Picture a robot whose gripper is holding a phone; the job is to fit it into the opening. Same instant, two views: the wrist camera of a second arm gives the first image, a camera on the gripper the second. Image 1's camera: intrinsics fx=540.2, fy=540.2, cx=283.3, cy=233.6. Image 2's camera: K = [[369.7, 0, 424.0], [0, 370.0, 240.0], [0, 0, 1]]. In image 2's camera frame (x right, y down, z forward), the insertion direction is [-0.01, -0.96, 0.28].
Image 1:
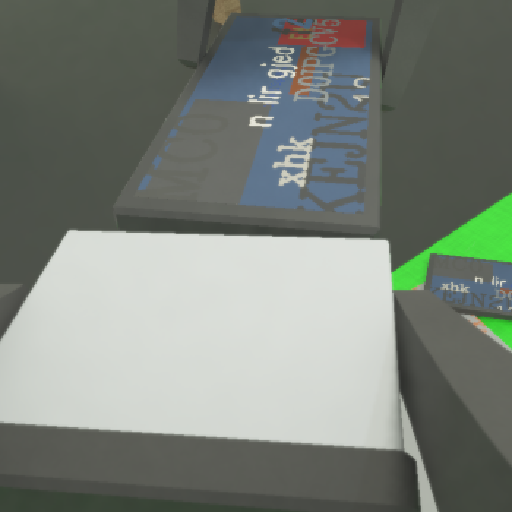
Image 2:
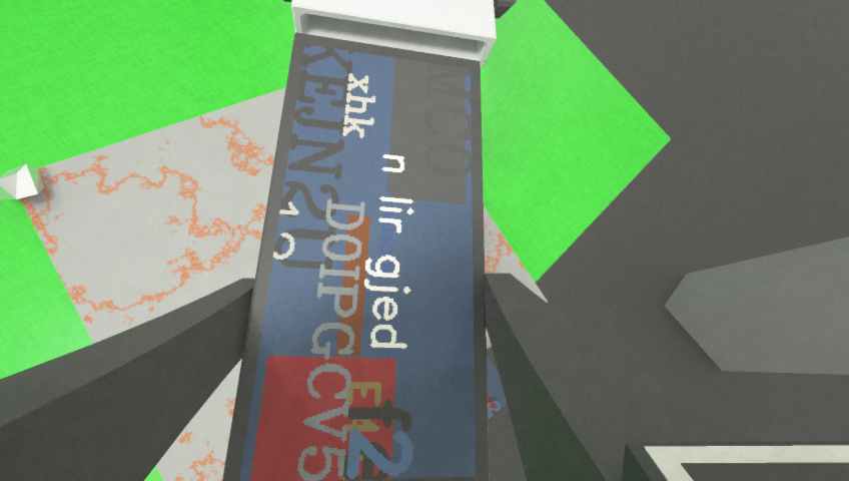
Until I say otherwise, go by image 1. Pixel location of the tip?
(242, 233)

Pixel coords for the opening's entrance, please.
(226, 259)

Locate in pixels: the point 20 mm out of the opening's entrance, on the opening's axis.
(242, 200)

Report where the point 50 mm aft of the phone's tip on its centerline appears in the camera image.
(276, 117)

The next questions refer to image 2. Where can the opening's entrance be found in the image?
(396, 40)

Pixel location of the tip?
(390, 53)

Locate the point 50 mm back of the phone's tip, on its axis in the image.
(380, 198)

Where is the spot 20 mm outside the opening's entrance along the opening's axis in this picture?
(396, 91)

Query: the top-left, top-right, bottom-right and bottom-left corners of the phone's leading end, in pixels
(298, 32), (476, 60), (472, 71), (301, 45)

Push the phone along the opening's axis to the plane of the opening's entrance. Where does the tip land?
(390, 35)

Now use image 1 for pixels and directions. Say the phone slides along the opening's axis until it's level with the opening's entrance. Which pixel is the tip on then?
(236, 255)

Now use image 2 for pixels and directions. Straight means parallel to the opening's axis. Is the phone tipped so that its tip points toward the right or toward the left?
Its tip points toward the right.

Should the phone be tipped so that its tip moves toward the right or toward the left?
Its tip should move toward the left.

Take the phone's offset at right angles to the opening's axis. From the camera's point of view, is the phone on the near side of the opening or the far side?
The near side.

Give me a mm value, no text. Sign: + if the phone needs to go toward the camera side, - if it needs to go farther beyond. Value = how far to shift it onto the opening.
-1.7

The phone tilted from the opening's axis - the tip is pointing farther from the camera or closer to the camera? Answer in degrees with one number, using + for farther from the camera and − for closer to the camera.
1

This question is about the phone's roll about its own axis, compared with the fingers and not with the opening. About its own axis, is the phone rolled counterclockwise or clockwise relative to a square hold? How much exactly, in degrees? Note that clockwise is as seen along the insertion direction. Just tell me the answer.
clockwise, 12 degrees

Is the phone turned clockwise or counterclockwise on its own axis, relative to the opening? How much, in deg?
counterclockwise, 2 degrees

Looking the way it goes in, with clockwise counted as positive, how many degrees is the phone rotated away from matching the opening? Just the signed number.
-2

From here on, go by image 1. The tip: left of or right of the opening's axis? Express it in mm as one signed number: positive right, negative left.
1.8
